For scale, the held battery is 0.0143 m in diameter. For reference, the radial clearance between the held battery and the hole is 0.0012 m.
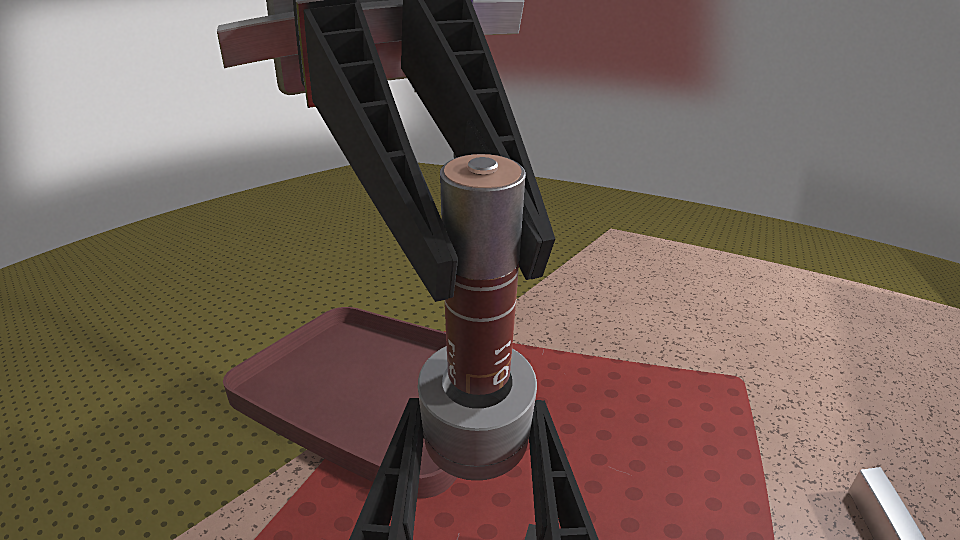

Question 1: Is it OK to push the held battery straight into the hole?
Yes. It's lined up and straight, so slide it straight in.

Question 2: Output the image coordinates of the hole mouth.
(477, 380)

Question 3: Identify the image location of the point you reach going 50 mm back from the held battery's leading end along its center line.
(482, 169)

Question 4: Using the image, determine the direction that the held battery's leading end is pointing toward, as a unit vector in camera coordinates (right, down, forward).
[-0.01, 0.80, 0.60]

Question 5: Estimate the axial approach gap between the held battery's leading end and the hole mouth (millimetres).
4.2 mm

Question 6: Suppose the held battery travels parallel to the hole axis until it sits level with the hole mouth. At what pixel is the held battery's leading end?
(478, 383)

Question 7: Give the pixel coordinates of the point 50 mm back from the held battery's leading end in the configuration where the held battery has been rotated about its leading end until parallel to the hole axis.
(482, 169)

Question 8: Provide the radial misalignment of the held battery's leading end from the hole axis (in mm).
0.8 mm
